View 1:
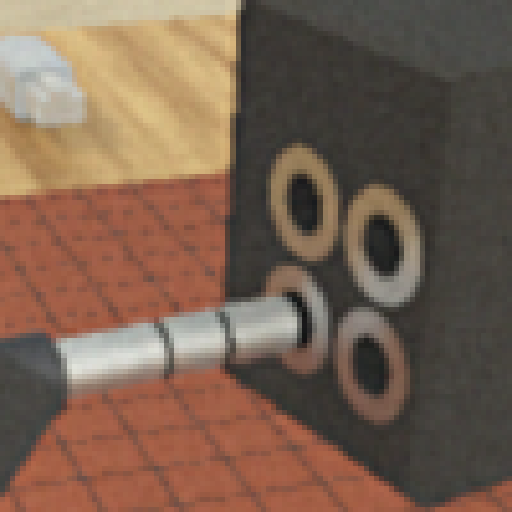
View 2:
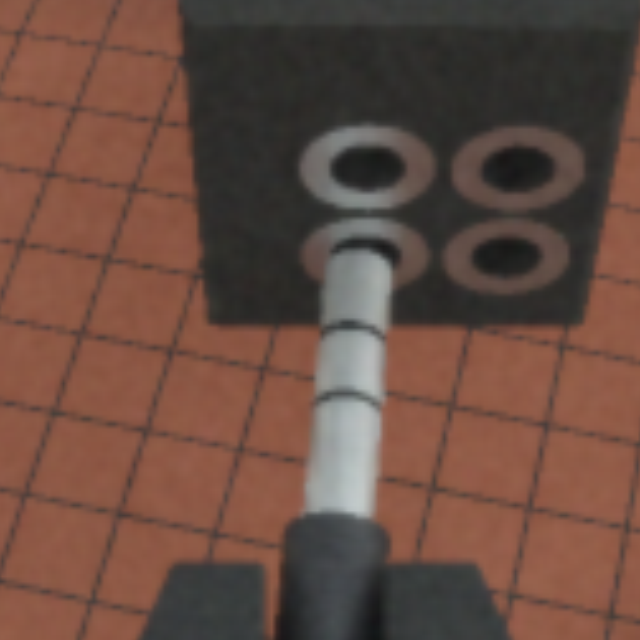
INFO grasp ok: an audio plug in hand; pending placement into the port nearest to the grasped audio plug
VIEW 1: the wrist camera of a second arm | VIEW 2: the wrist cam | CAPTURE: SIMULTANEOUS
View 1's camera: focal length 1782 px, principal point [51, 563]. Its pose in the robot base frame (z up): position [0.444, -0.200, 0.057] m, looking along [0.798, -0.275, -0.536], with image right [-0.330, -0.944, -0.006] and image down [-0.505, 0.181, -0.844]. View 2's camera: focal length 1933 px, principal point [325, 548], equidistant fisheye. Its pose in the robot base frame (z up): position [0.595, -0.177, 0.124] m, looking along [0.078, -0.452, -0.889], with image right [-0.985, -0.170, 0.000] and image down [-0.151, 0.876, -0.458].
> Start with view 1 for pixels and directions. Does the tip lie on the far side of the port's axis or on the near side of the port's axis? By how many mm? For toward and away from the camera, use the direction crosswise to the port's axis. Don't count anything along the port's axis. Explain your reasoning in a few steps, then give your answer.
View 1: tip at [290, 322], port at [295, 319]
View 2: tip at [359, 262], port at [365, 256]
Let g be the gap along the axis, d the offset away from view 1's camera, and s the offset downward in view 1
s ≈ 0.1 mm
In view 1 it looks 0.7 mm out along the axis: 0.83 g + 0.55 d = 0.7
In view 2 it looks -0.6 mm across the axis (right is positive): -0.88 d + 0.47 s = -0.6
Solving: g = 0.4 mm, d = 0.7 mm
=> 0.7 mm to the far side
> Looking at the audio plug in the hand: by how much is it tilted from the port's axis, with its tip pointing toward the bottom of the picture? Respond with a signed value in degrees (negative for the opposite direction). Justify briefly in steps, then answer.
Tip at [290, 322]
20 mm back along its center line: [132, 355]
If it were straight, that would be at [138, 360]
The difference has a component of 6.6 px toward the top of the picture
At about 9.24 px/mm, that's 6.6 / 9.24 = 0.7 mm
Its tail end leans asin(0.7 / 20) = 2° that way, so its tip points toward the bottom of the picture
=> 2
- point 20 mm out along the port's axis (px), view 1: [144, 357]
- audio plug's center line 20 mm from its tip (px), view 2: [344, 440]
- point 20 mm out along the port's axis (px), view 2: [367, 434]
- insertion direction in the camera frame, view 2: [0.00, -0.89, 0.46]
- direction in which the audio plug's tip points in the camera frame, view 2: [0.07, -0.89, 0.46]
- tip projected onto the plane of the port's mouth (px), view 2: [358, 259]
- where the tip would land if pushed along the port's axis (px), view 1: [292, 321]
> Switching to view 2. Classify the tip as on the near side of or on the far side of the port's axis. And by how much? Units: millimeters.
0.5 mm to the far side
